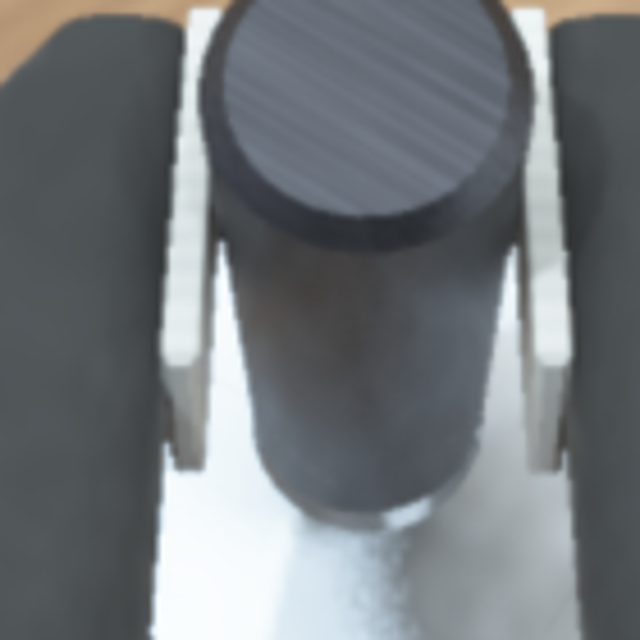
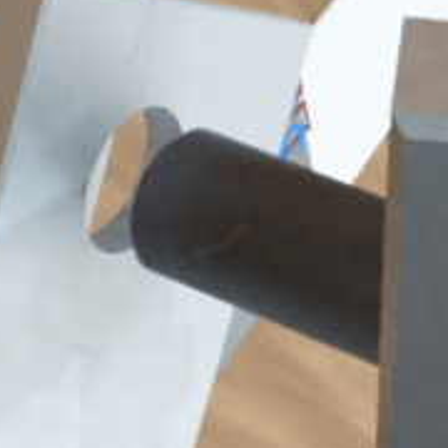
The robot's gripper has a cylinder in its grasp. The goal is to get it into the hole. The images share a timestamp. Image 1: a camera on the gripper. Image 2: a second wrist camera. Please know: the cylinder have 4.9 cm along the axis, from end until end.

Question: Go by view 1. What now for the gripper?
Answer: It's lined up and straight, so push it straight in.
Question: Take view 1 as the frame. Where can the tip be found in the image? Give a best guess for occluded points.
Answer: [367, 403]
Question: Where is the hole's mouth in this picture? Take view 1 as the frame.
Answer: [366, 415]
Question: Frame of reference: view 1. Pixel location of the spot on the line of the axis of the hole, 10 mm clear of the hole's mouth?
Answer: [366, 368]
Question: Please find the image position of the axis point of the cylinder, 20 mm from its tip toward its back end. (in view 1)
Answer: [366, 300]
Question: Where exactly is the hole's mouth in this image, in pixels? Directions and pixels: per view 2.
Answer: [136, 180]
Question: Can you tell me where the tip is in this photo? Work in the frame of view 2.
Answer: [170, 196]
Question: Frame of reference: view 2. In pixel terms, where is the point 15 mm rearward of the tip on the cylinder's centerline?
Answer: [318, 256]
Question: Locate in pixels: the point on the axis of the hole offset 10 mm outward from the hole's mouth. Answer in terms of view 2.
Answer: [233, 219]
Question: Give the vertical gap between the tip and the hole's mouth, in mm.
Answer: 4
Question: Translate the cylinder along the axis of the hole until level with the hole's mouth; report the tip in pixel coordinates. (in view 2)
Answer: [135, 182]
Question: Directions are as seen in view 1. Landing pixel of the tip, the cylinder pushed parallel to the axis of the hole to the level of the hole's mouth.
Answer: [367, 419]
